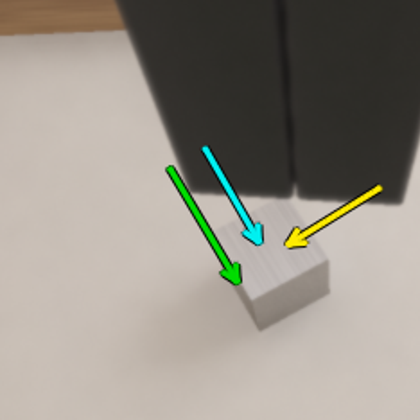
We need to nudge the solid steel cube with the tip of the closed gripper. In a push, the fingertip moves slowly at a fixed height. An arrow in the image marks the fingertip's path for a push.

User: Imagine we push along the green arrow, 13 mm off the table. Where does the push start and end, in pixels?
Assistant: From (170, 168) to (237, 281)

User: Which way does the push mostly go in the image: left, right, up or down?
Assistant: down

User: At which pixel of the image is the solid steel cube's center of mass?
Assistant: (272, 264)

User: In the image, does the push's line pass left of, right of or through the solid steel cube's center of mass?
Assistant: Left of it

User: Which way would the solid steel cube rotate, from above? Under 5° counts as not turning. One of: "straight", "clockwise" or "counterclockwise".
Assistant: counterclockwise
